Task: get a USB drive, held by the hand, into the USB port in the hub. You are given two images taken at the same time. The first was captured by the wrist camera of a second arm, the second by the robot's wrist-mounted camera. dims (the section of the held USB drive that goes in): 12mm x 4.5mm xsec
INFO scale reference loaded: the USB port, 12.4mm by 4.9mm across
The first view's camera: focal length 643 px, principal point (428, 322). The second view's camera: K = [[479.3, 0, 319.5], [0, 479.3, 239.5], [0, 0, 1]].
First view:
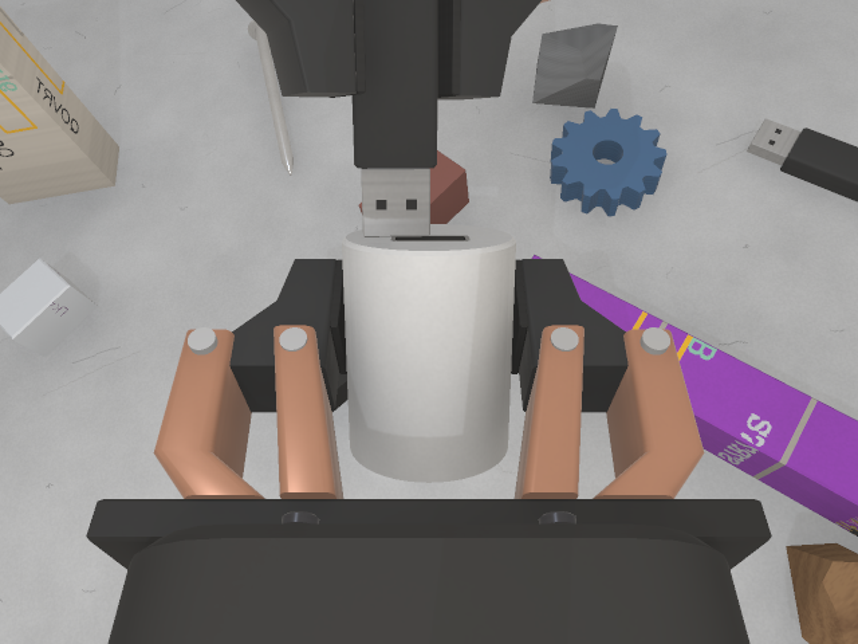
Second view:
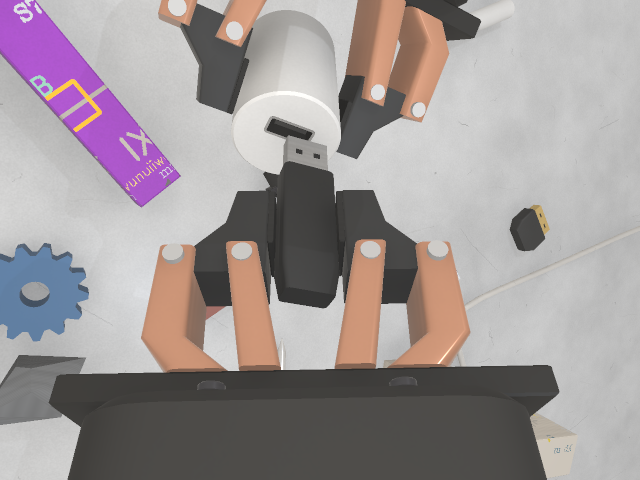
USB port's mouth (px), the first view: (430, 238)
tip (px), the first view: (396, 235)
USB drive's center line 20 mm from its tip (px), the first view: (394, 119)
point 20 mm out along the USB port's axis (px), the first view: (430, 120)
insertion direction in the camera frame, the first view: [0.00, 0.96, 0.29]
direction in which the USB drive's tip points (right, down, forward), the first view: [0.00, 0.96, 0.29]
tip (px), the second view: (305, 145)
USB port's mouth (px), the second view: (289, 131)
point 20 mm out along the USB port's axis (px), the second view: (288, 183)
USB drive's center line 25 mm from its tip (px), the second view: (305, 211)
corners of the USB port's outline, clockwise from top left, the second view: (272, 117), (313, 132), (305, 144), (265, 130)
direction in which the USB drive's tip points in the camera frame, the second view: [-0.03, -0.81, 0.59]
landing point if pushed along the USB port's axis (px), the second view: (305, 145)
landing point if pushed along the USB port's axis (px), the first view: (396, 235)
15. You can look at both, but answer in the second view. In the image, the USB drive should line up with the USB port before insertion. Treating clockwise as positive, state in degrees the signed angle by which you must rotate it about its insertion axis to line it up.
+6°
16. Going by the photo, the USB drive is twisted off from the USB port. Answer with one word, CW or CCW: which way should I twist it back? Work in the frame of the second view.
CW
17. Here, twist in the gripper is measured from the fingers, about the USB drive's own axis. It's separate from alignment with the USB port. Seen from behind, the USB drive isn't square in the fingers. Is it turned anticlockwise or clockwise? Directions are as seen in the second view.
clockwise
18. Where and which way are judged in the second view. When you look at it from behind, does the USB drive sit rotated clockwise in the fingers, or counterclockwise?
clockwise
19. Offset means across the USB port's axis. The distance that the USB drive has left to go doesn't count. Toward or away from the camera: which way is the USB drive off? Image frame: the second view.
Away from the camera
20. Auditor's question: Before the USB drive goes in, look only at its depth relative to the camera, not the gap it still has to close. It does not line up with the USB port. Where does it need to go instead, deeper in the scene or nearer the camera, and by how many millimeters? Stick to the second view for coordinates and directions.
Nearer the camera, 5.1 mm
